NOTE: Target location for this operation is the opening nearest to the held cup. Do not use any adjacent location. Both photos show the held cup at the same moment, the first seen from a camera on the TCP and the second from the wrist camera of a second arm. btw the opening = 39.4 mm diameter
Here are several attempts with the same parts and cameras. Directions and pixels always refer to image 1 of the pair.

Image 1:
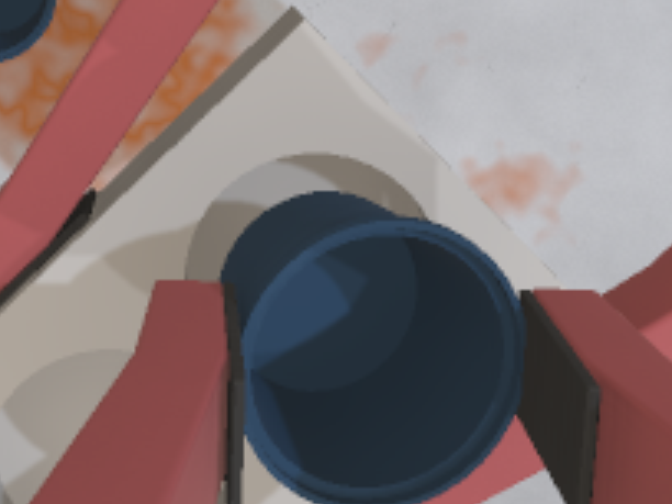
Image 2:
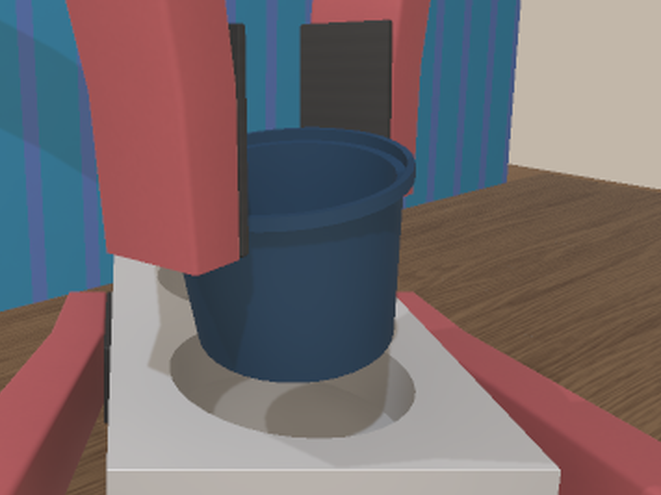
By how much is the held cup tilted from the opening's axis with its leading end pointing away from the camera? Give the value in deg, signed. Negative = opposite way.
-5
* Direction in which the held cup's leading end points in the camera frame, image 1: [-0.19, -0.15, 0.97]

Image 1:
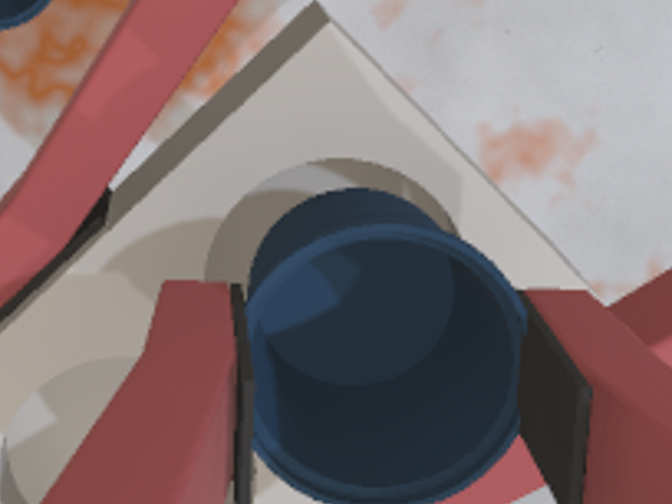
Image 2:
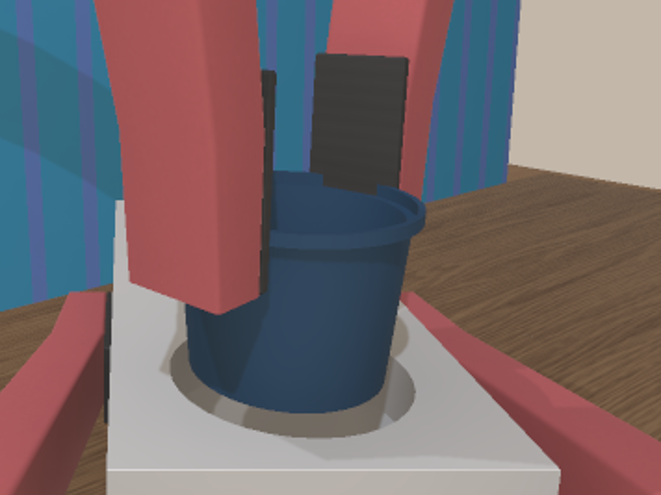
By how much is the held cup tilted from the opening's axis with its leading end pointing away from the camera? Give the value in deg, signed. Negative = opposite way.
0
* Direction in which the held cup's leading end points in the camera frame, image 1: [0.00, -0.18, 0.98]
